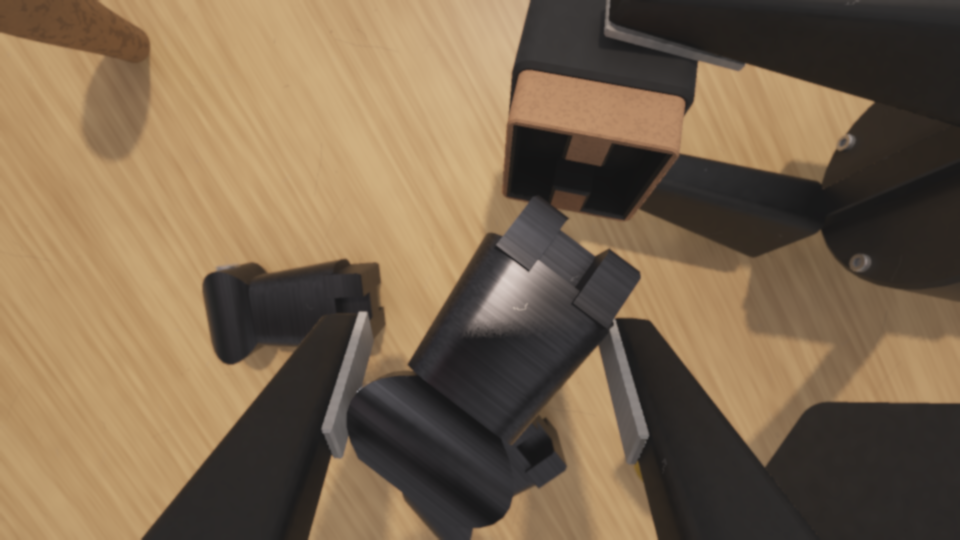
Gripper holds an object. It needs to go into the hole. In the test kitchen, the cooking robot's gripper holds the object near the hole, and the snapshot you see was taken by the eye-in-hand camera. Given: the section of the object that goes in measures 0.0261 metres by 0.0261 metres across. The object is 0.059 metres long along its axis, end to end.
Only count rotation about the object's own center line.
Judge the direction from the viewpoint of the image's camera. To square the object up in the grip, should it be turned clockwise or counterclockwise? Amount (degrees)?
Counterclockwise, 8 degrees
